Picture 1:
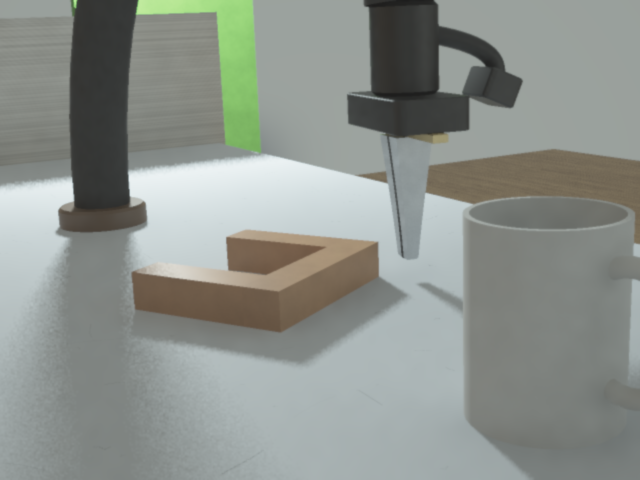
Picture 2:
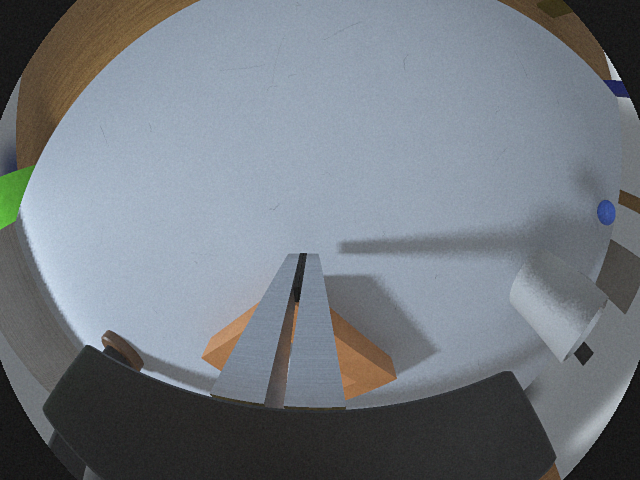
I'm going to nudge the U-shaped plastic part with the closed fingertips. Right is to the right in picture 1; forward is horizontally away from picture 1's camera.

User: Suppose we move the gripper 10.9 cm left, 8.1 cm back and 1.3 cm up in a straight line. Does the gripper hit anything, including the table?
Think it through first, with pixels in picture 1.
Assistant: Path of the gripper's tip: (408, 257) to (258, 275)
Height above the table: 1.5 cm to 2.8 cm
After 2.4 cm, a finger hits the U-shaped plastic part at (372, 244).
Answer: Yes
